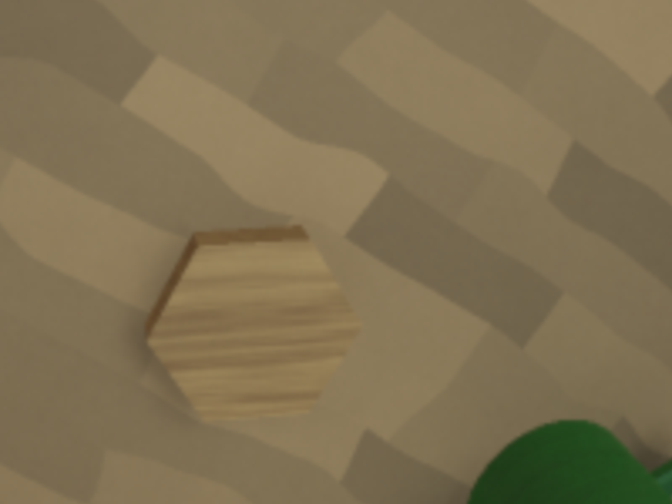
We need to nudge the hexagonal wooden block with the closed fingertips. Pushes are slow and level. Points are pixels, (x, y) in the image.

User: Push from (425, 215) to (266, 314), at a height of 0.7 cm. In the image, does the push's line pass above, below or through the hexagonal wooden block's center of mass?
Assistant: Through it

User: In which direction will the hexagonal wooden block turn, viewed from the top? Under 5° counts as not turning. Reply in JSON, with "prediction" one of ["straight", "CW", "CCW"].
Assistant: {"prediction": "straight"}
